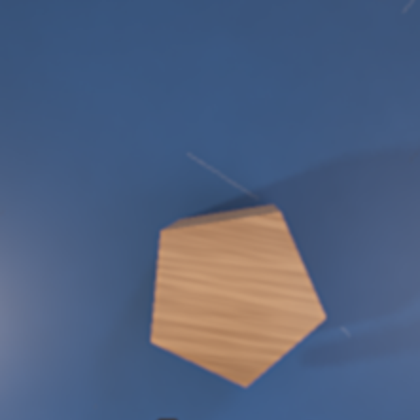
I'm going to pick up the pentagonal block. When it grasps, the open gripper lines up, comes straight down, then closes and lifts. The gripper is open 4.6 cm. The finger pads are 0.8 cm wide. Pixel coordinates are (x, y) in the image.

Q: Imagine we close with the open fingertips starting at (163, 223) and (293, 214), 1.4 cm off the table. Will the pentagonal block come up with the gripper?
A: Yes.
